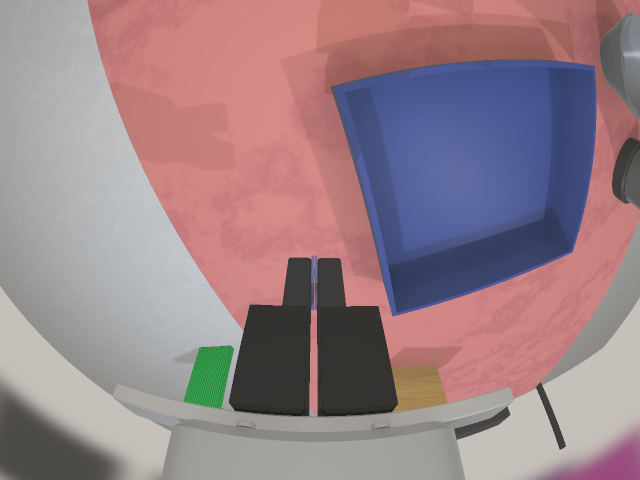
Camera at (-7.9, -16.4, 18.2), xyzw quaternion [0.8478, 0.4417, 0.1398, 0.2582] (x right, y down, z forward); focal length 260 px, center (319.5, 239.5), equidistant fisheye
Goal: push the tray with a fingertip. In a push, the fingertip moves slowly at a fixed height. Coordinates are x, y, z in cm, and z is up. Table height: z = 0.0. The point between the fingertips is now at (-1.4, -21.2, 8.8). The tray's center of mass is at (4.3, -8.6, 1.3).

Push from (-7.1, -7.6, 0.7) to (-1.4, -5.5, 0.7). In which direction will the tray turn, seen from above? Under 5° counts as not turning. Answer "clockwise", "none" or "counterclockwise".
clockwise
